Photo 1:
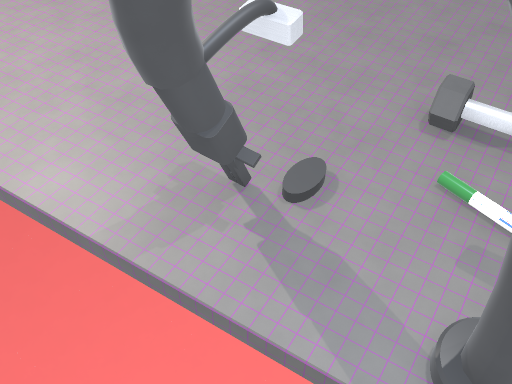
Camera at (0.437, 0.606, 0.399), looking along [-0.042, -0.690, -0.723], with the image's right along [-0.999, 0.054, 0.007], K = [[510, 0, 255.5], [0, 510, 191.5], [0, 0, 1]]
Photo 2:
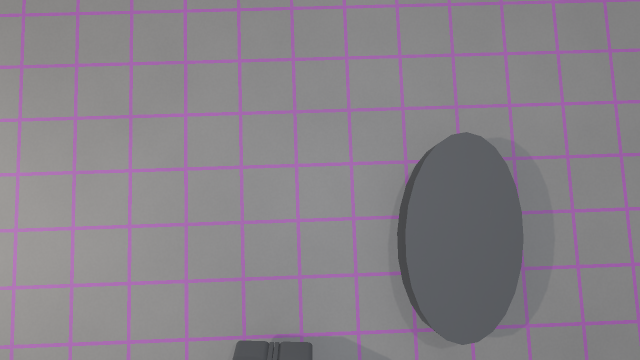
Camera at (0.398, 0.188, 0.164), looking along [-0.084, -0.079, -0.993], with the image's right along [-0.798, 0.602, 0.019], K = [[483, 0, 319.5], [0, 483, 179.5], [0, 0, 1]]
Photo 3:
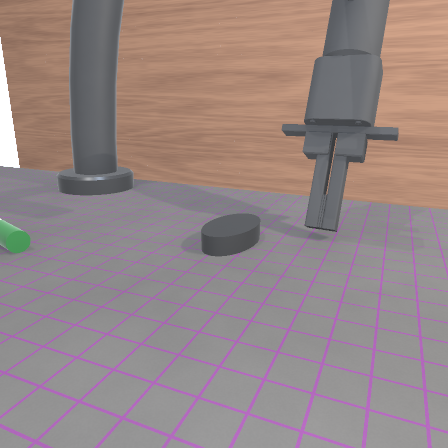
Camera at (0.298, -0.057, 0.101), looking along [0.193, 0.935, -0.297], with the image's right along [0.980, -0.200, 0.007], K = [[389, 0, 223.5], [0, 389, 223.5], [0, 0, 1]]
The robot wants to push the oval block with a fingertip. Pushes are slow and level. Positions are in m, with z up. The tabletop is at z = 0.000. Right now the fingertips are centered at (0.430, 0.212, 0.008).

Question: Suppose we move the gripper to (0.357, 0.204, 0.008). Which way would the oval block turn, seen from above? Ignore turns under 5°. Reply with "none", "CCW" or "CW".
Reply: CW
